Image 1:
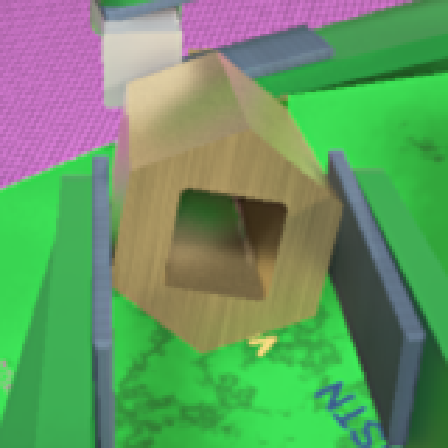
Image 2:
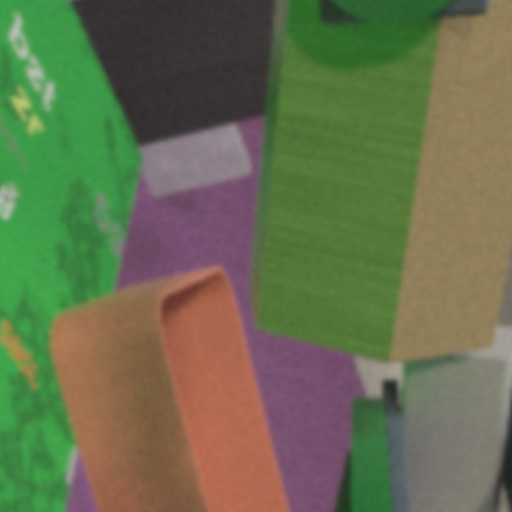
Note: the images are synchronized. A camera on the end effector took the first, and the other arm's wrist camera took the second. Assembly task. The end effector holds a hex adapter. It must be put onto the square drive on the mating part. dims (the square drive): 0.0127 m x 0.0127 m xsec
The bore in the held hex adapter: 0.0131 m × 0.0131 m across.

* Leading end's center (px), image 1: (198, 140)
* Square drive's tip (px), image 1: (142, 70)
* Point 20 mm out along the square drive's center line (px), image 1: (147, 116)
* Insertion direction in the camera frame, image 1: [0.00, -0.41, 0.91]
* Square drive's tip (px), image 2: (462, 338)
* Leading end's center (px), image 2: (365, 317)
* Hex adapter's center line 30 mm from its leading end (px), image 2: (404, 39)
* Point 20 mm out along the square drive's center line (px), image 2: (474, 171)
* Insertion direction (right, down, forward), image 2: [-0.03, 0.93, 0.37]
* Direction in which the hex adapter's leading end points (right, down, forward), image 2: [-0.13, 0.92, 0.37]
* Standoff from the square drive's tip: 4.3 mm
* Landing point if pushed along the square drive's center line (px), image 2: (364, 353)
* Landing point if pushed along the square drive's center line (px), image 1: (196, 130)
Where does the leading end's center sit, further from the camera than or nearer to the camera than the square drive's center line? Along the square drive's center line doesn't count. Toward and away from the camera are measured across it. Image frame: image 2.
Nearer
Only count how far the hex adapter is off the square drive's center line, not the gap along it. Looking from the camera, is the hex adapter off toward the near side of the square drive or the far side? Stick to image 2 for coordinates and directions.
Near side
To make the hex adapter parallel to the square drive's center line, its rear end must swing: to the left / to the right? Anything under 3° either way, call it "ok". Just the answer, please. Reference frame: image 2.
Left
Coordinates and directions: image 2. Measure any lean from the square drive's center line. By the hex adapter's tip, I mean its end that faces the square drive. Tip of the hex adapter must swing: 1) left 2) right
2
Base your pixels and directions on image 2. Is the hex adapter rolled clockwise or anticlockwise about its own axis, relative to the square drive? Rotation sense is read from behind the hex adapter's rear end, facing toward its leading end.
Clockwise
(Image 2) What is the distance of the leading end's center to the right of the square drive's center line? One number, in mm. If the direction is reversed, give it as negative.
-11.4
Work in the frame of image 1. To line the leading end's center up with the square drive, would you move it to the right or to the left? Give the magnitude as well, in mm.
Left, 7.1 mm
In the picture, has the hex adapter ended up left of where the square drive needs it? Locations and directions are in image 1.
No
